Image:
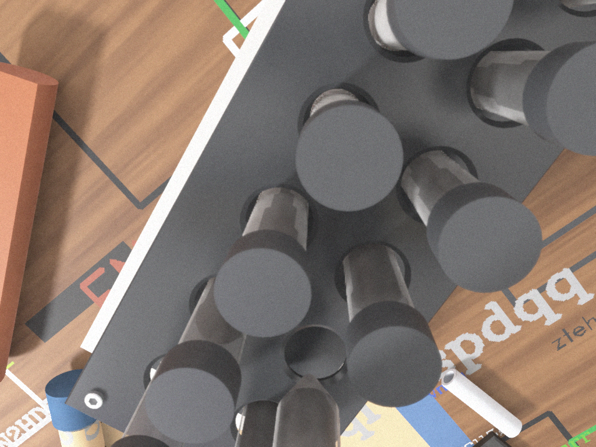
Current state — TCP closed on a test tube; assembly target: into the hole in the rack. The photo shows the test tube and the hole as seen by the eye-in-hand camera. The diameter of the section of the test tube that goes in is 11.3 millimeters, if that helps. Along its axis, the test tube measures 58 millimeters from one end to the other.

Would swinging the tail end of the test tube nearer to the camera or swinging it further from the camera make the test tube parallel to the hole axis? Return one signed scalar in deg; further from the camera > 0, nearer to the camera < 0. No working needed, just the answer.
-1
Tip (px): (309, 380)
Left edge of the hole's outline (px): (284, 355)
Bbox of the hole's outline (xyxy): [284, 328, 346, 383]
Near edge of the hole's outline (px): (316, 328)
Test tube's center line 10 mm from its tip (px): (307, 413)
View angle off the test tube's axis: 36 deg
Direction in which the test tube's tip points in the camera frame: [0.04, -0.33, 0.94]

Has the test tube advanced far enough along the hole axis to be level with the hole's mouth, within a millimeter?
No
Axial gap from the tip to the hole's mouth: 0.0088 m
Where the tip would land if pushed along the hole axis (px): (309, 355)
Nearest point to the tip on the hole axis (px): (315, 381)
